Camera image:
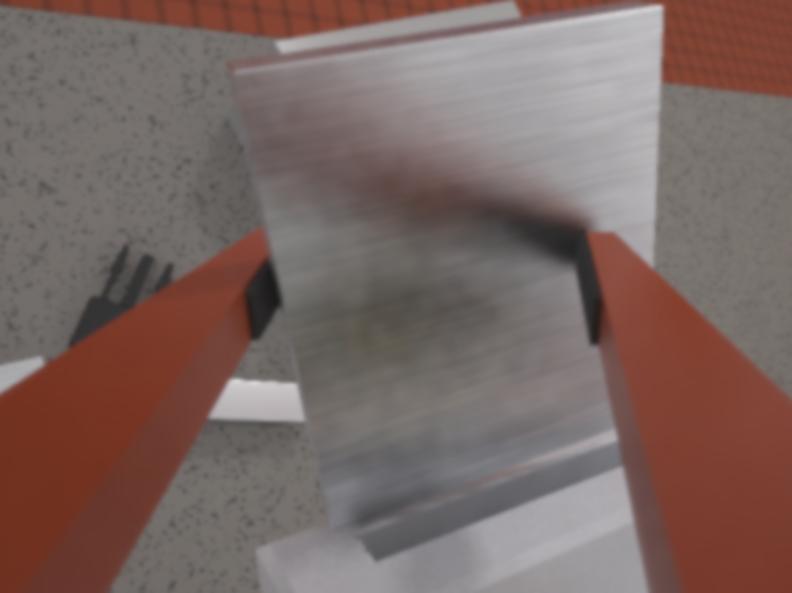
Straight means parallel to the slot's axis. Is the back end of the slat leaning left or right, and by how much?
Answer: Left, 4°
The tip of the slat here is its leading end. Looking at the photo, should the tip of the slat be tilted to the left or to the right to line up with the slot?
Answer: To the left.
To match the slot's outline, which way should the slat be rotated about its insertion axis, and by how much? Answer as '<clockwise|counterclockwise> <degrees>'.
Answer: counterclockwise 7
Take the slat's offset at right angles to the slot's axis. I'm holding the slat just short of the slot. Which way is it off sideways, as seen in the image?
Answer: Left.
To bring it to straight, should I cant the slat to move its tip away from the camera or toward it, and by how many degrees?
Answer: Tip toward the camera, 9°
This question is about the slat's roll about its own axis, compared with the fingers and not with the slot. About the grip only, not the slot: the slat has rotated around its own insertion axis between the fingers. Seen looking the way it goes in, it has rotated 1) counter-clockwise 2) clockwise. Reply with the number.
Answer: 1
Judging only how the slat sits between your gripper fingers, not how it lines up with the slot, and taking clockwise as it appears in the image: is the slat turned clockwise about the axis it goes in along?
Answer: No
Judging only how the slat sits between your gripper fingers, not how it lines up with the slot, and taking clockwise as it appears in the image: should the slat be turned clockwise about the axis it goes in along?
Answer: Yes
